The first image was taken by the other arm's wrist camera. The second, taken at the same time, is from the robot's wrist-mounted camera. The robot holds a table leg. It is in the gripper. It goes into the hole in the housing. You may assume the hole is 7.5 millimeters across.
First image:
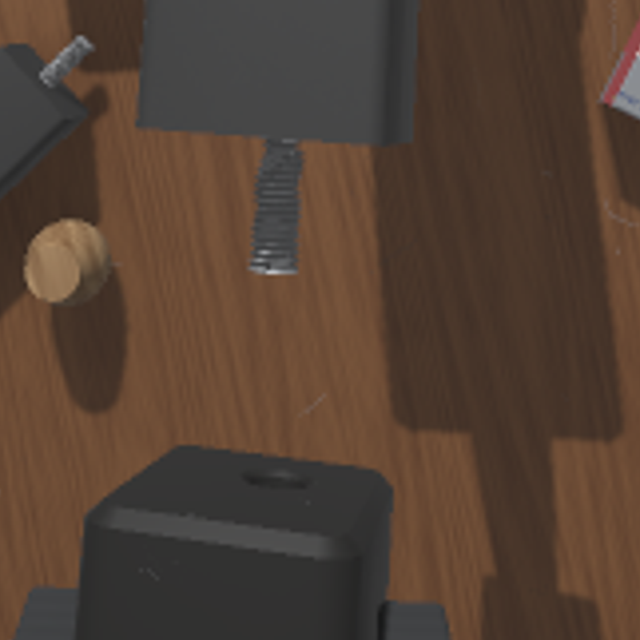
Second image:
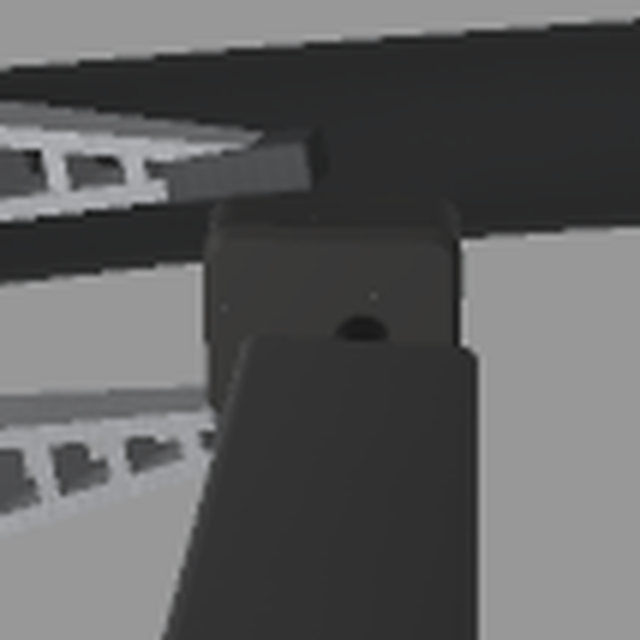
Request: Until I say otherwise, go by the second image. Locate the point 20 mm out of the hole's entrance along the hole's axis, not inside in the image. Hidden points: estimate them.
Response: (363, 403)

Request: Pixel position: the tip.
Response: (363, 396)

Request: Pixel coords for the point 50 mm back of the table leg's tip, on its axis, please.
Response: (337, 598)

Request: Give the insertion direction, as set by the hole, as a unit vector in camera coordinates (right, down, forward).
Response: [0.06, -0.20, 0.98]

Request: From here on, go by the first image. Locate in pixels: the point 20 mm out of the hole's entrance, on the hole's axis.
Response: (289, 296)

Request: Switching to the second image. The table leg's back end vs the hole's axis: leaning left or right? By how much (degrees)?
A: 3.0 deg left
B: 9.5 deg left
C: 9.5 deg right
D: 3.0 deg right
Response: A

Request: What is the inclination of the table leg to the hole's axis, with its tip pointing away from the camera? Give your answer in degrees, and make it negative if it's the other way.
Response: 0.1

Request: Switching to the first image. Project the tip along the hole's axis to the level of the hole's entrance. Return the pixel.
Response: (258, 476)

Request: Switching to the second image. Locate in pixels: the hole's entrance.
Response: (363, 343)

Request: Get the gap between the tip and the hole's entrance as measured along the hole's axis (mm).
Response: 22.6 mm

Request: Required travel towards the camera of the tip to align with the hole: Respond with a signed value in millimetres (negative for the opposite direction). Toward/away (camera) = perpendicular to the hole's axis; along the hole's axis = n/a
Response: -2.1

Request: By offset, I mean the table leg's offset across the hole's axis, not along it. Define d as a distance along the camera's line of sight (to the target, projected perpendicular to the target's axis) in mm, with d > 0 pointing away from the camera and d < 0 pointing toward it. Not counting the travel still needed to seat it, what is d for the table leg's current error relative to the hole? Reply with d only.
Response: -2.1

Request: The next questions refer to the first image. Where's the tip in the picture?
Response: (273, 271)

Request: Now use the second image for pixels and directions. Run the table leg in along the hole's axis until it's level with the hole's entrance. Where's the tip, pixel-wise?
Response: (363, 328)

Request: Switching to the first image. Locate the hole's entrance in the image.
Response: (277, 479)

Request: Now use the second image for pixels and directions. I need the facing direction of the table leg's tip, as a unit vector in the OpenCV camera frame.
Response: [0.11, -0.20, 0.97]
